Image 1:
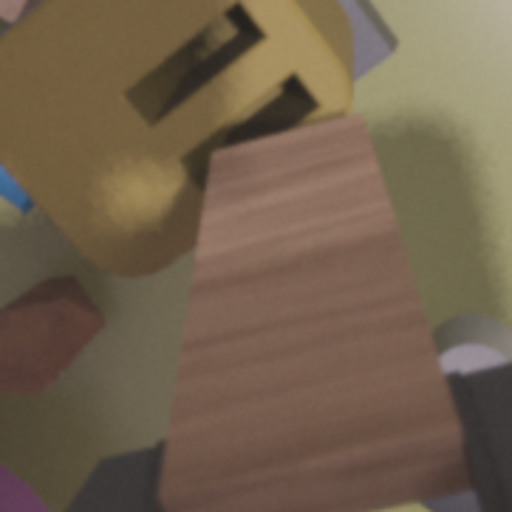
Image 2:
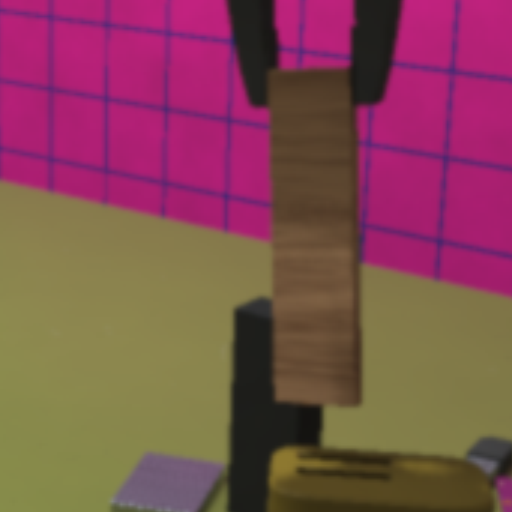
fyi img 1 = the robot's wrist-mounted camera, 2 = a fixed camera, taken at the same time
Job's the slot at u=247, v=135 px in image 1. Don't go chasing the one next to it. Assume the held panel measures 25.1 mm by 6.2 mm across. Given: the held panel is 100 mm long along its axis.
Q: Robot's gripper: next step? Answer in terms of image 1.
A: Tilt the held panel's rear end 4° left, pivoting on its tip. Twist it 23° counterclockwise, as seen from its rear end. Move the held panel 7.7 mm left and 4.3 mm farther from the camera. Then guide it straight in.
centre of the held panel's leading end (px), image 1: x=290, y=149
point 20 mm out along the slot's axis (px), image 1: x=236, y=169
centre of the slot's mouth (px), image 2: x=343, y=458
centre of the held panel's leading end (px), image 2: x=318, y=402
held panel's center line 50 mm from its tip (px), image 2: x=315, y=236
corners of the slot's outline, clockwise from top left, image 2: x=298, y=451, x=389, y=457, x=390, y=464, x=297, y=458
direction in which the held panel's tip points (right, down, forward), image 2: [0.05, 0.99, 0.13]
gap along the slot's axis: 15.6 mm
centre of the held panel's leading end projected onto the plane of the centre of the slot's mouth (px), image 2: x=315, y=452
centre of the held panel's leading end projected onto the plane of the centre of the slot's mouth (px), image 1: x=295, y=123
